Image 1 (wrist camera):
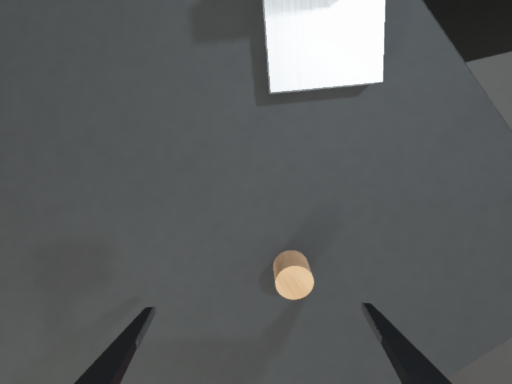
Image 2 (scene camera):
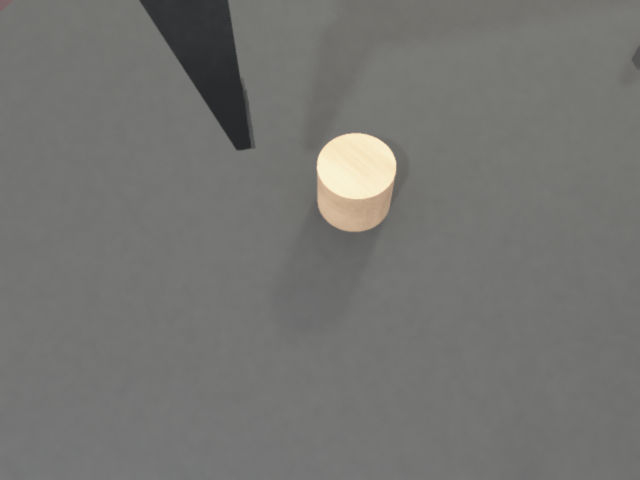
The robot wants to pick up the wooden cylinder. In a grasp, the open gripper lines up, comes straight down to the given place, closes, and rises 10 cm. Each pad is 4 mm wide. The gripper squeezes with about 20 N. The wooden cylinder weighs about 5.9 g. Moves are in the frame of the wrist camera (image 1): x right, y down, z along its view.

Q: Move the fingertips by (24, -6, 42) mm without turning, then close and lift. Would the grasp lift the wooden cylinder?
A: Yes.

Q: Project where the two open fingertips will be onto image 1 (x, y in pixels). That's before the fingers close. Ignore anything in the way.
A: (212, 274) and (372, 271)

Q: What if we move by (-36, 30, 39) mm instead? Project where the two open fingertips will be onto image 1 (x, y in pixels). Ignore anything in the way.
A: (123, 329) and (285, 326)

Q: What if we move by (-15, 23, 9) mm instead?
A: (135, 344) and (328, 340)

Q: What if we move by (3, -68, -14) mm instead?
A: (151, 181) and (377, 176)

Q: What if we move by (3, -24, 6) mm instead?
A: (164, 261) and (361, 258)

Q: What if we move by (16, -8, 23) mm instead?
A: (195, 280) and (373, 277)

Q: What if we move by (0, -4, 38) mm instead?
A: (176, 279) and (339, 276)
